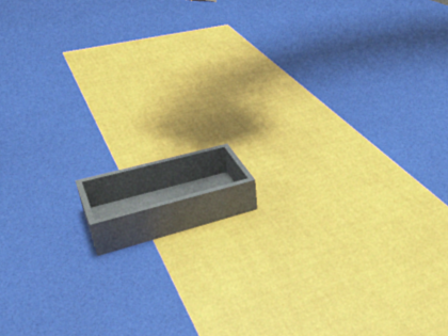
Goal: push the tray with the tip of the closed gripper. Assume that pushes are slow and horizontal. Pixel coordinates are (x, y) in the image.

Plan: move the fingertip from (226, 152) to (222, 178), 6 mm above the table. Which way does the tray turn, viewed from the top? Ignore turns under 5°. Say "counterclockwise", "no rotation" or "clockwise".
clockwise
